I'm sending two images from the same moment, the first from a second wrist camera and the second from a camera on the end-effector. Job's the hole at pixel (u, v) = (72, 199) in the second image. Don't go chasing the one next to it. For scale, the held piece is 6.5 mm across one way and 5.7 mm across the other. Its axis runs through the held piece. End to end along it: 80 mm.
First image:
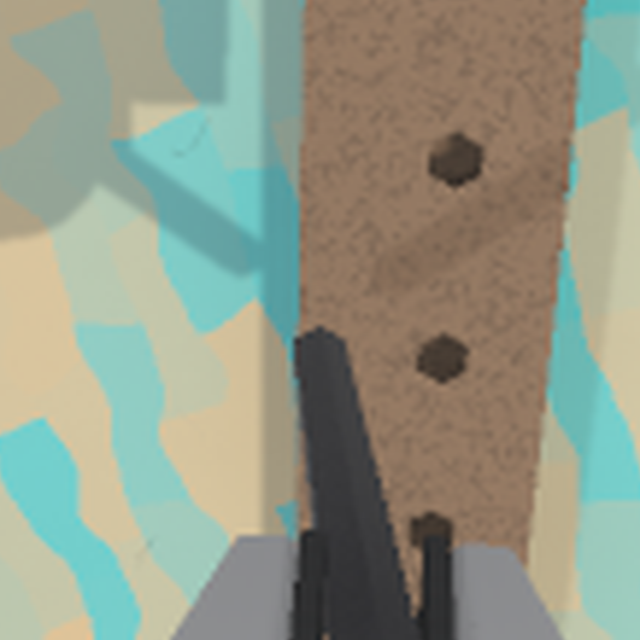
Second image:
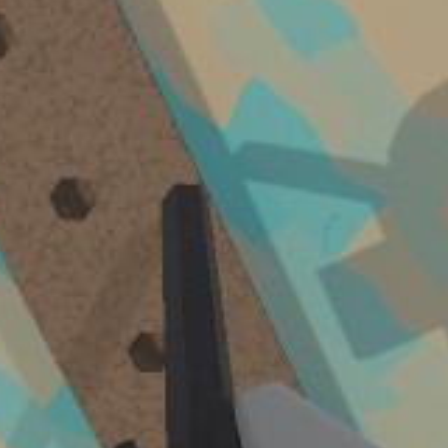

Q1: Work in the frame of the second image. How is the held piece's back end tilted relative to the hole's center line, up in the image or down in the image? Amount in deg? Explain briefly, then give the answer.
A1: Leading end at (185, 202)
50 mm back along its center line: (200, 397)
If it were straight, that would be at (207, 301)
The difference has a component of 99.7 px down in the image
At about 10.49 px/mm, that's 99.7 / 10.49 = 9.5 mm
Its back end leans asin(9.5 / 50) = 11° that way, so its leading end points up in the image
Final answer: down, 11°
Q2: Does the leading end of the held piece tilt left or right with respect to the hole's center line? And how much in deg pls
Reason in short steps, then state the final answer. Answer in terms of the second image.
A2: Leading end at (185, 202)
50 mm back along its center line: (200, 397)
If it were straight, that would be at (207, 301)
The difference has a component of 5.6 px left
At about 10.97 px/mm, that's 5.6 / 10.97 = 0.5 mm
Its back end leans asin(0.5 / 50) = 1° that way, so its leading end points right
Final answer: right, 1°
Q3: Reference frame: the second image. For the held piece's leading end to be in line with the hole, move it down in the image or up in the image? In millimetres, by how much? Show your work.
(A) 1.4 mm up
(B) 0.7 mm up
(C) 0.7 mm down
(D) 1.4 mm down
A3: Leading end at (185, 202), hole at (72, 199)
Gap along the axis ≈ 11.2 mm
Pushed straight in, it lands at (182, 189)
Its miss has a component of 9.8 px up in the image
Scale that way ≈ 6.86 px/mm
Offset = 9.8 / 6.86 = 1.4 mm
Final answer: D
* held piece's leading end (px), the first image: (319, 352)
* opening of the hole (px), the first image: (443, 358)
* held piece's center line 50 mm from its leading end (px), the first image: (349, 520)
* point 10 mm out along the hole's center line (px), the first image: (445, 395)
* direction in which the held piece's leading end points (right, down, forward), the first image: [-0.09, -0.40, 0.91]
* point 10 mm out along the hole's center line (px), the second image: (68, 211)
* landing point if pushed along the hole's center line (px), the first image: (323, 313)
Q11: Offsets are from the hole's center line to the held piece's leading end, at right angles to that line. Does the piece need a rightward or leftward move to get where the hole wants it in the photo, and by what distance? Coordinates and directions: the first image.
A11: Rightward, 14.6 mm
